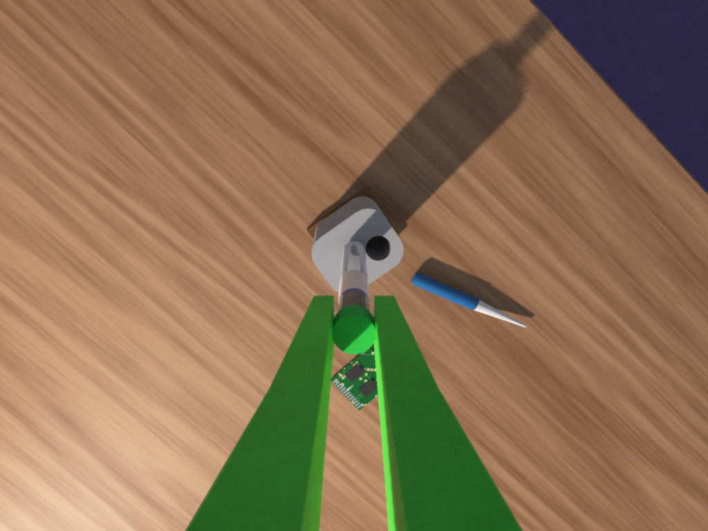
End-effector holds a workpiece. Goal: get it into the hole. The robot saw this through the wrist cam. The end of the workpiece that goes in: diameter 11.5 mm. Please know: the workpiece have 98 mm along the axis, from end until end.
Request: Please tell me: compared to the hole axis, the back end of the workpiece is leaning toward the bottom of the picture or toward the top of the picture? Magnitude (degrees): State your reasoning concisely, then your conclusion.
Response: Tip at (354, 251)
50 mm back along its center line: (354, 284)
If it were straight, that would be at (359, 280)
The difference has a component of 4.3 px toward the bottom of the picture
At about 2.36 px/mm, that's 4.3 / 2.36 = 1.8 mm
Its back end leans asin(1.8 / 50) = 2° that way, so its tip points toward the top of the picture
Answer: down, 2 degrees

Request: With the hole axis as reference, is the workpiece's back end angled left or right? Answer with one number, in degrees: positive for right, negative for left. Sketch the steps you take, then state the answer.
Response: Tip at (354, 251)
50 mm back along its center line: (354, 284)
If it were straight, that would be at (359, 280)
The difference has a component of 5.3 px left
At about 2.46 px/mm, that's 5.3 / 2.46 = 2.2 mm
Its back end leans asin(2.2 / 50) = 3° that way, so its tip points right
Answer: -3

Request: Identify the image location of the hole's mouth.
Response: (378, 248)

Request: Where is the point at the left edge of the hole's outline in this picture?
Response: (365, 248)

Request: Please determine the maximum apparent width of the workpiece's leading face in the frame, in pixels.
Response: 20 px

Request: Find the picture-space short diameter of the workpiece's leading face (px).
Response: 19 px

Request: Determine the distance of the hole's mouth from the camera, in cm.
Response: 24.8 cm

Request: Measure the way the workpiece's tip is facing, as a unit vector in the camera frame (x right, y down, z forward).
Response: [0.00, -0.29, 0.96]

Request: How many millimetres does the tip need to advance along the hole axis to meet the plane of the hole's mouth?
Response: Hard to tell from nearly end-on: about 0 to 11 mm. A look from the side would help.

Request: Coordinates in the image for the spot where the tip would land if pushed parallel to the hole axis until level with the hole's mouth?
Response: (353, 250)
